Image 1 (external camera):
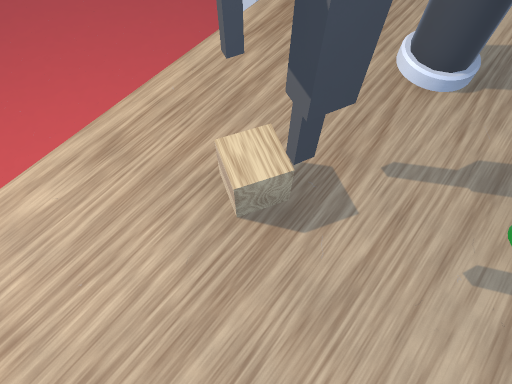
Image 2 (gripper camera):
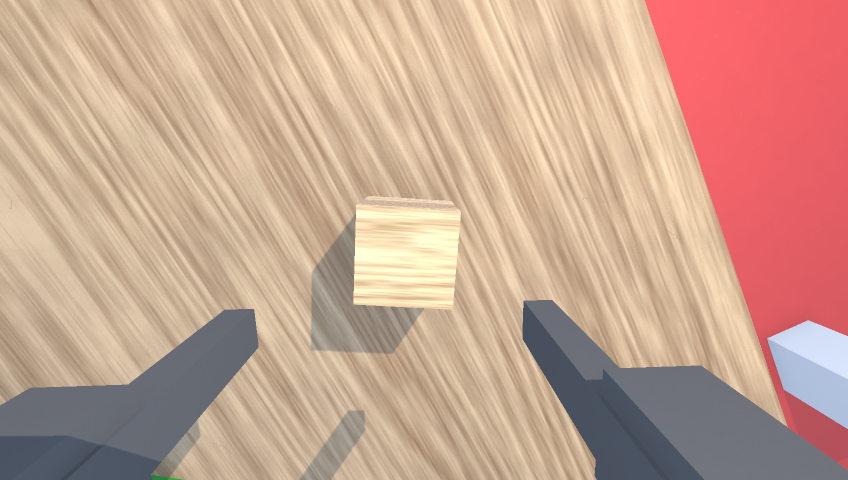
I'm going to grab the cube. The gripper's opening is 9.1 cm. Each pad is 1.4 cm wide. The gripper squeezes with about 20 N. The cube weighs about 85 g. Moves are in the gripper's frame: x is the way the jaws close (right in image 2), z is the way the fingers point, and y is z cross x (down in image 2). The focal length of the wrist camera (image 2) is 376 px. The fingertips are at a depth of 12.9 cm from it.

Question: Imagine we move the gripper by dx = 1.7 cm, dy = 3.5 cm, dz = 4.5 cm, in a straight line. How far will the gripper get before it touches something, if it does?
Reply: All the way

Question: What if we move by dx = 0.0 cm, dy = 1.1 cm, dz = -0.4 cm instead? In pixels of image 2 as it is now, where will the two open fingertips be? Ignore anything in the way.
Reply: (256, 362) and (524, 354)

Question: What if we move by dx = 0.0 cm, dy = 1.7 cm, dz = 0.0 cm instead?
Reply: (262, 373) and (521, 364)

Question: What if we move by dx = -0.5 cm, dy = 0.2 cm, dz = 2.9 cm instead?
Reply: (274, 302) and (492, 295)

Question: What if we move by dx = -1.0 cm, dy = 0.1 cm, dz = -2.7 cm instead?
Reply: (177, 375) and (512, 364)

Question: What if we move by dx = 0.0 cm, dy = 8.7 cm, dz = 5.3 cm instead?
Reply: (317, 438) and (489, 432)

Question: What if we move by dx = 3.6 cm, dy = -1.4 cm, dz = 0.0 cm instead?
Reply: (361, 286) and (630, 278)
